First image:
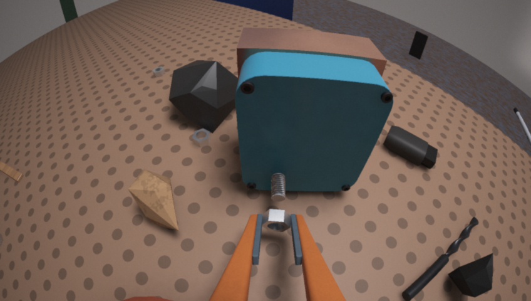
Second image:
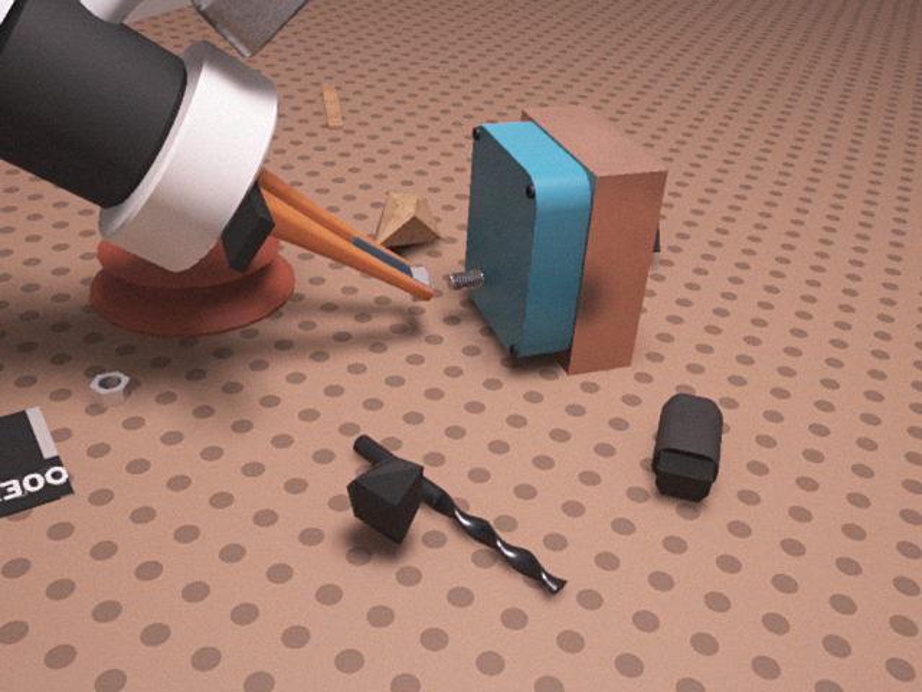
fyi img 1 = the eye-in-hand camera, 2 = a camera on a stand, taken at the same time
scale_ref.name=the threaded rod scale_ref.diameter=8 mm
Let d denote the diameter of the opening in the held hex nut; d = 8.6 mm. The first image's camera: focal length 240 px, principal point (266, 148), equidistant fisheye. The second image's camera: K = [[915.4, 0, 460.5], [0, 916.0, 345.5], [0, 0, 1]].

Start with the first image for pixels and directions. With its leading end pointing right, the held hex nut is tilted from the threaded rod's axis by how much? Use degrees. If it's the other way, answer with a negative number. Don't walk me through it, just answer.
+5

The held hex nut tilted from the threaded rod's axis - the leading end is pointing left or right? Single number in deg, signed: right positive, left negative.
+5
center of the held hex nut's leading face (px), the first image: (276, 214)
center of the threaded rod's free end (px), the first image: (278, 198)
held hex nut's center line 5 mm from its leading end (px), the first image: (276, 223)
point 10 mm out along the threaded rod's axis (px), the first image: (278, 214)
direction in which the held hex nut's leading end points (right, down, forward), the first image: [0.11, -0.73, 0.67]
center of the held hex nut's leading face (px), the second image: (426, 283)
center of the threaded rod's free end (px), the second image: (449, 282)
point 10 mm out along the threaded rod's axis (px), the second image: (427, 284)
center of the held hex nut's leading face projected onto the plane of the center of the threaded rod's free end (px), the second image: (449, 281)
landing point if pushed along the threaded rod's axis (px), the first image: (277, 198)
